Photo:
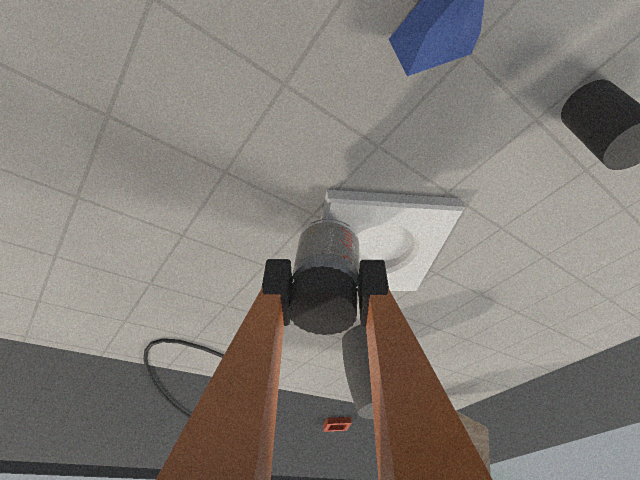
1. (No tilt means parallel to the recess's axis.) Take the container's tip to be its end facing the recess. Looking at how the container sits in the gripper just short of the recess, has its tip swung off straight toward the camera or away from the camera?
Its tip has swung 8° away from the camera.

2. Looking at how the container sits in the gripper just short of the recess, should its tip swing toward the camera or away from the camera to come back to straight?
Its tip should swing 8° toward the camera.

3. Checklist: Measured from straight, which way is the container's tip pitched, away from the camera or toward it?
The tip is pitched 8° away from the camera.

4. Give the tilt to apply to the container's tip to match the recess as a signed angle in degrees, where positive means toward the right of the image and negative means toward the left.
-8°

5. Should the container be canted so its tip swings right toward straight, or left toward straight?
Left

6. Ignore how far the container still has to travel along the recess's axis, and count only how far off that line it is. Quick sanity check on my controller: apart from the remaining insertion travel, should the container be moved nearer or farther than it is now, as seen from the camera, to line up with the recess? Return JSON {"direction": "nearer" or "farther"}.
{"direction": "farther"}

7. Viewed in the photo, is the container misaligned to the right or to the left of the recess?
Left
